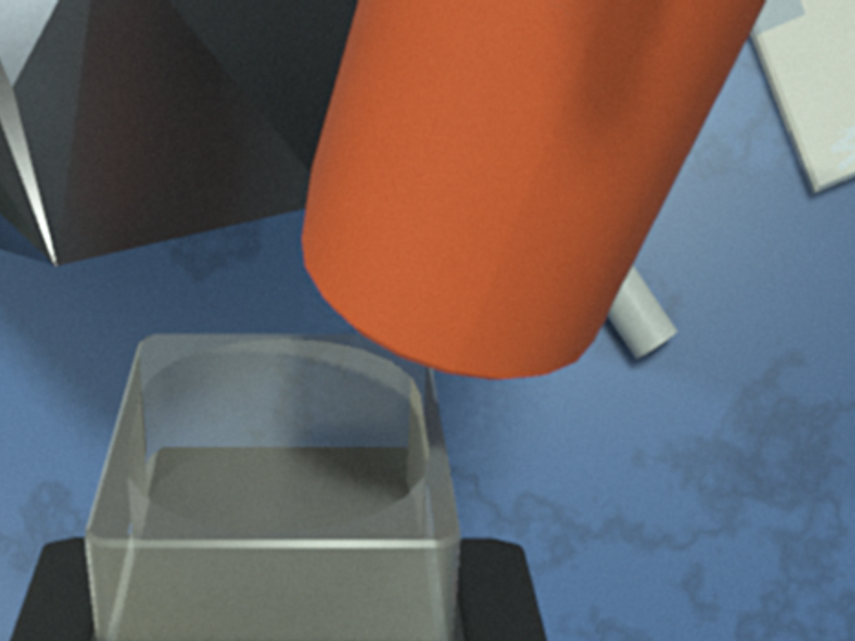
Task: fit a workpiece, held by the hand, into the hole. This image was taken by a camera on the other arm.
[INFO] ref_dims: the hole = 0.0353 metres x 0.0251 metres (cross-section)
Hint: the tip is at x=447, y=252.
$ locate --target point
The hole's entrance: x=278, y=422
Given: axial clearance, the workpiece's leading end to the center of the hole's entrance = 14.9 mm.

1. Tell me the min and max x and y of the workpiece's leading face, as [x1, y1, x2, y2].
[314, 147, 576, 378]
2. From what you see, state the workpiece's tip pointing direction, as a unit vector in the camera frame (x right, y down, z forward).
[-0.24, 0.67, 0.70]
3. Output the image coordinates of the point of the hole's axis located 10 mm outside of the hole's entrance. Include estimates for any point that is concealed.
x=276, y=313
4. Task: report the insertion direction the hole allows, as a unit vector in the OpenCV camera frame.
[0.00, 0.84, 0.54]
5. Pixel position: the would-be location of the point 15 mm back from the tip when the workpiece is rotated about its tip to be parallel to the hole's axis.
x=458, y=58
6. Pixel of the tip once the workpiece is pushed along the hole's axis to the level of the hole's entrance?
x=437, y=418
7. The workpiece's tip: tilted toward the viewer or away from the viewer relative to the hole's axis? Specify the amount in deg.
Away, 13°
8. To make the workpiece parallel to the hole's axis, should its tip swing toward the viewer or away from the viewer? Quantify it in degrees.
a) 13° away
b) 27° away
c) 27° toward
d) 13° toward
d
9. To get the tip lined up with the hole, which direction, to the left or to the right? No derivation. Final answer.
Left
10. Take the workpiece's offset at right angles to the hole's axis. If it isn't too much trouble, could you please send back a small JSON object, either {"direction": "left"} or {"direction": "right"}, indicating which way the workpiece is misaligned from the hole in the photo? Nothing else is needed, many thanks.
{"direction": "right"}
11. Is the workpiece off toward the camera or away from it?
away
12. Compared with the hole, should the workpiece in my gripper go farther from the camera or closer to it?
It should go closer to the camera.
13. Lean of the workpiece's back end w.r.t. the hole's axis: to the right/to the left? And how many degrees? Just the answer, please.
Right, 15°
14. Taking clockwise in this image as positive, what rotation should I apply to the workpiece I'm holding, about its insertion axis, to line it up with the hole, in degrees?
-2°
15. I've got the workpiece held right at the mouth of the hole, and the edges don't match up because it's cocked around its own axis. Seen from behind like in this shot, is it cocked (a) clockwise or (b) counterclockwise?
a
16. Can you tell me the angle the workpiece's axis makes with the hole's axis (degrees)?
19°
